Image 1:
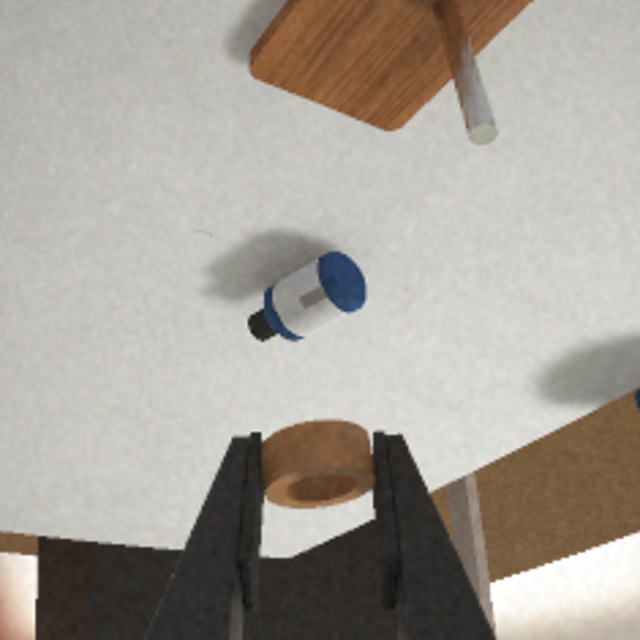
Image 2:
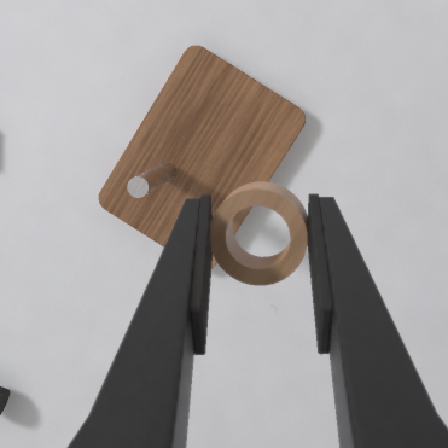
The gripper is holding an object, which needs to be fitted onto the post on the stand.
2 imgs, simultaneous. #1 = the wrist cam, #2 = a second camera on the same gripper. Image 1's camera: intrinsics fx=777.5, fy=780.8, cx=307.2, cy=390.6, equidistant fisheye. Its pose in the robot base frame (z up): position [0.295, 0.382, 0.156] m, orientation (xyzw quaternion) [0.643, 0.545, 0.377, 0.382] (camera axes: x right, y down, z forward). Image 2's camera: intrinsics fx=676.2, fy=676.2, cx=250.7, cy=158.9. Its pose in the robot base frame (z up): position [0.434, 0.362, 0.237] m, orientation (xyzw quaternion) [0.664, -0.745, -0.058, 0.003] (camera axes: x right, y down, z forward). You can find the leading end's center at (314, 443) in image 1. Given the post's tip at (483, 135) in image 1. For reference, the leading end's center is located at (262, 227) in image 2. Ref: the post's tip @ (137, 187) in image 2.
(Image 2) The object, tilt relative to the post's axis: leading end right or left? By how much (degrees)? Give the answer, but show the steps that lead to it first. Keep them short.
Leading end at (262, 227)
10 mm back along its center line: (256, 241)
If it were straight, that would be at (259, 238)
The difference has a component of 3.3 px left
At about 5.78 px/mm, that's 3.3 / 5.78 = 0.6 mm
Its rear end leans asin(0.6 / 10) = 3° that way, so its leading end points right
Final answer: 3° right
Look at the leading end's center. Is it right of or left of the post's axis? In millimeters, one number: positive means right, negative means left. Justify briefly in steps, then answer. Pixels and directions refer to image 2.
Leading end at (262, 227), post at (137, 187)
Gap along the axis ≈ 63.6 mm
Pushed straight on, it lands at (275, 184)
Its miss has a component of 137.7 px right
Scale that way ≈ 3.51 px/mm
Offset = 137.7 / 3.51 = 39.2 mm
Final answer: 39.2
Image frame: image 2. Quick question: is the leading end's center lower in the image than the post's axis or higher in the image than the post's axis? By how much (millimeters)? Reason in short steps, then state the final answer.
Leading end at (262, 227), post at (137, 187)
Gap along the axis ≈ 63.6 mm
Pushed straight on, it lands at (275, 184)
Its miss has a component of 4.3 px up in the image
Scale that way ≈ 3.51 px/mm
Offset = 4.3 / 3.51 = 1.2 mm
Final answer: 1.2 mm higher
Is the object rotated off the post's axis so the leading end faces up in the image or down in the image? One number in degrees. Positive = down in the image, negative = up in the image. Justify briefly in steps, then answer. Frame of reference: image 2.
Leading end at (262, 227)
10 mm back along its center line: (256, 241)
If it were straight, that would be at (259, 238)
The difference has a component of 3.1 px down in the image
At about 5.7 px/mm, that's 3.1 / 5.7 = 0.5 mm
Its rear end leans asin(0.5 / 10) = 3° that way, so its leading end points up in the image
Final answer: -3
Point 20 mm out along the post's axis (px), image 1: (503, 211)
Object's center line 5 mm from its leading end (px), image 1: (318, 472)
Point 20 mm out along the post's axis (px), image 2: (119, 197)
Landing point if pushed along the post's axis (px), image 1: (291, 144)
